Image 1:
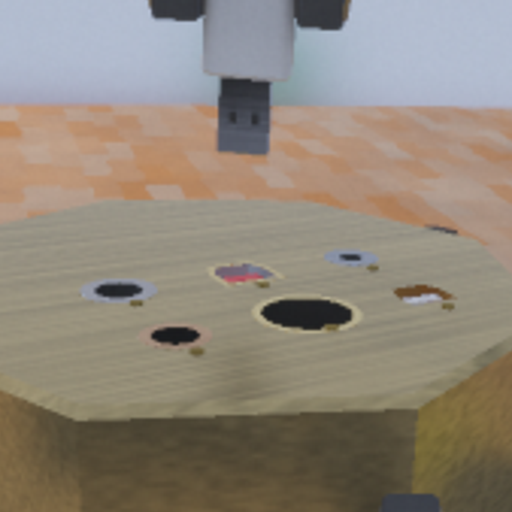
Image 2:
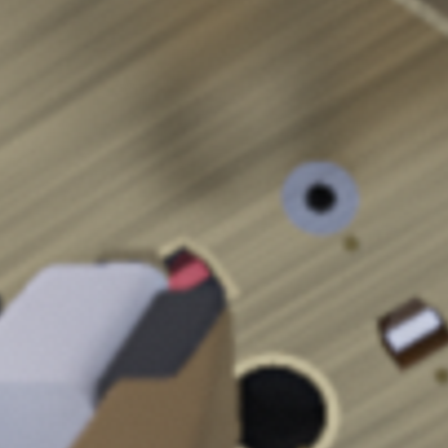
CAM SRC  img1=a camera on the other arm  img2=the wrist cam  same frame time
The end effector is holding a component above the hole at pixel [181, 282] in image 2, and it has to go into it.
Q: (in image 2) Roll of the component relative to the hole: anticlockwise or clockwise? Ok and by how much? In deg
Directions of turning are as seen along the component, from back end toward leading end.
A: 32 degrees clockwise

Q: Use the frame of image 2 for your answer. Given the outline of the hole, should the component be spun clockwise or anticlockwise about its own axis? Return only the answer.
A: Anticlockwise

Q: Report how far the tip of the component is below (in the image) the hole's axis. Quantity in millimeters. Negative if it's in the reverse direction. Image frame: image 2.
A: -7.4

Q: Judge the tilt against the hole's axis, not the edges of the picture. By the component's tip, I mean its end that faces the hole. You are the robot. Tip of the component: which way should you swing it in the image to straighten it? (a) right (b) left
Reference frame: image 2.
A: a

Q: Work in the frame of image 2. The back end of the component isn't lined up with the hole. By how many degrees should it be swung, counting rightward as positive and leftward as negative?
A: -2°

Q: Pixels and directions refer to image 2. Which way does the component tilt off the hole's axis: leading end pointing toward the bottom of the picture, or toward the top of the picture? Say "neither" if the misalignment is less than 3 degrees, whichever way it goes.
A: neither

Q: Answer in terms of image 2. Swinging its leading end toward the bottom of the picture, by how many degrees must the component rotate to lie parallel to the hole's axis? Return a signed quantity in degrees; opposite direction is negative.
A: -1
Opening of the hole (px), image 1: [242, 273]
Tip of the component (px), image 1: [243, 150]
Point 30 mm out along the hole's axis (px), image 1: [245, 83]
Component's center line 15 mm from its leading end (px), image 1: [248, 55]
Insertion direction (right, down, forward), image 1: [-0.06, 0.94, 0.34]
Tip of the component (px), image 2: [132, 279]
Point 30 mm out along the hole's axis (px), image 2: [111, 389]
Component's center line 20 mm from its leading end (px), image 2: [82, 350]
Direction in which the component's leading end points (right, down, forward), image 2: [-0.03, -0.18, 0.98]
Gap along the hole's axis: 18.2 mm
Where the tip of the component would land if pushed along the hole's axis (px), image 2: [172, 225]
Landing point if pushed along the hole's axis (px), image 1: [242, 259]
